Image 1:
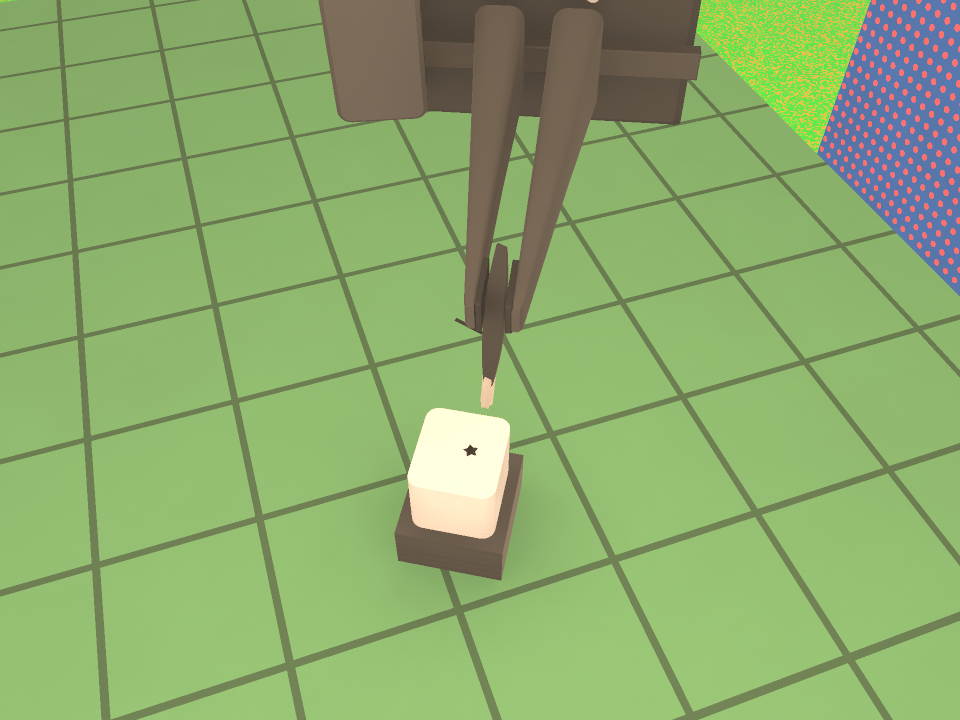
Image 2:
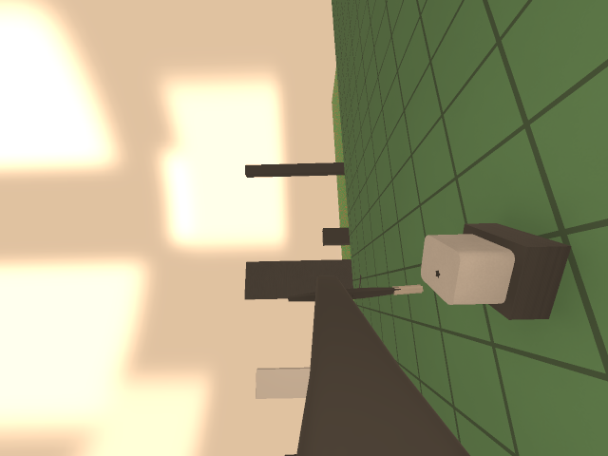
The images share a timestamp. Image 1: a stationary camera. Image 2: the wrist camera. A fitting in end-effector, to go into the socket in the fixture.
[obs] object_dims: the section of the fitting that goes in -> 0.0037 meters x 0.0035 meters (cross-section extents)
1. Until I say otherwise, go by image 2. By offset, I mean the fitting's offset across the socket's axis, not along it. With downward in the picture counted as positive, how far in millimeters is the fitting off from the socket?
+6.6 mm

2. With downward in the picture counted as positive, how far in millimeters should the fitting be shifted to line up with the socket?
-6.6 mm

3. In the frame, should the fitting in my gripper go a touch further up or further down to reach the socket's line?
up

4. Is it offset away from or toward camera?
Toward

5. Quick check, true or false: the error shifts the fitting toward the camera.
True

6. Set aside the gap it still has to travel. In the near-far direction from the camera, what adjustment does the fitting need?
Move it farther from the camera.

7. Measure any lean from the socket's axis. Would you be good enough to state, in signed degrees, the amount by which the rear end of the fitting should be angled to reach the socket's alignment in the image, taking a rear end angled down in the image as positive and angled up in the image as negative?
-3°

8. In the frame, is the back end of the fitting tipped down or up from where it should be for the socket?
down

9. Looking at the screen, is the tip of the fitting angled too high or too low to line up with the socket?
Too high

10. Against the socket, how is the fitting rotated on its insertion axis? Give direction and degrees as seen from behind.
Clockwise 21°

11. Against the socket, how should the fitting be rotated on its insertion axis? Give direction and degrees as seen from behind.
Anticlockwise 21°

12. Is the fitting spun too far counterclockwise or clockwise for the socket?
Clockwise
